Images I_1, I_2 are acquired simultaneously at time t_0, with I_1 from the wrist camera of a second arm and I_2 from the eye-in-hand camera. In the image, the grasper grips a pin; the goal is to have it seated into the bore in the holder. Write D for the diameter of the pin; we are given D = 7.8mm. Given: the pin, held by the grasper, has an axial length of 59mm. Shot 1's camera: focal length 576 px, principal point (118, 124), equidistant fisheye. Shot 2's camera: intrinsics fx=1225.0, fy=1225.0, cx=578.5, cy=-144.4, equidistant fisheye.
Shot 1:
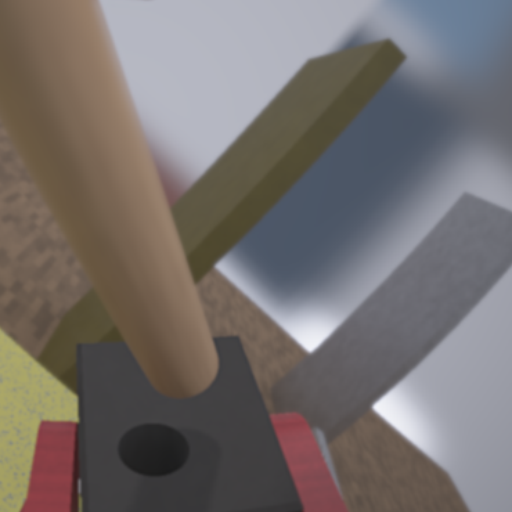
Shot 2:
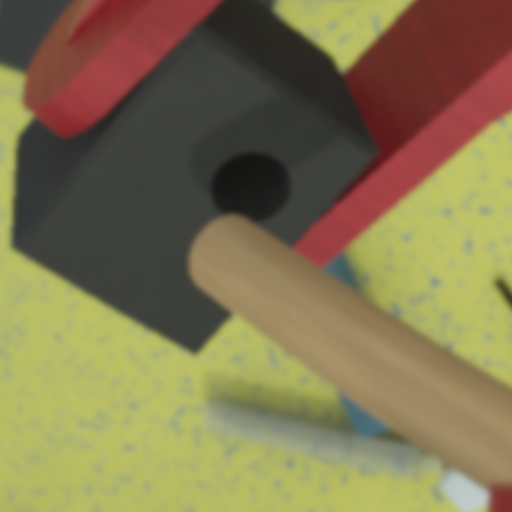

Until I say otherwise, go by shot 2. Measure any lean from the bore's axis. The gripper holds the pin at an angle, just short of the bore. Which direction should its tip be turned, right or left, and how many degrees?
Right, 27 degrees
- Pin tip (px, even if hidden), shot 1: (184, 368)
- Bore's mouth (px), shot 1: (153, 449)
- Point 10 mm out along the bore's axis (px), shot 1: (159, 391)
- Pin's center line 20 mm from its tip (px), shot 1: (139, 272)
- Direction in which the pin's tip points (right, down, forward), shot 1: [0.27, 0.73, 0.63]
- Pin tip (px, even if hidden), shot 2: (218, 249)
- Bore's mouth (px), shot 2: (251, 188)
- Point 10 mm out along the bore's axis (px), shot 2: (267, 241)
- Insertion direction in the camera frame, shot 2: [-0.38, -0.26, 0.89]
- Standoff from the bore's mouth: 10.0 mm
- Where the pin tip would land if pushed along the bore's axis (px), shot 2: (206, 195)
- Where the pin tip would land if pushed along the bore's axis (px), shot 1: (176, 426)
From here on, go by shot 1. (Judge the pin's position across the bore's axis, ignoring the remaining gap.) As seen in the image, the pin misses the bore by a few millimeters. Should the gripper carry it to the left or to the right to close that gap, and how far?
To the left, 2.4 mm
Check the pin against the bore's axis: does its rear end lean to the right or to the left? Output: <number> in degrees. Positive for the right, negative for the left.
-14
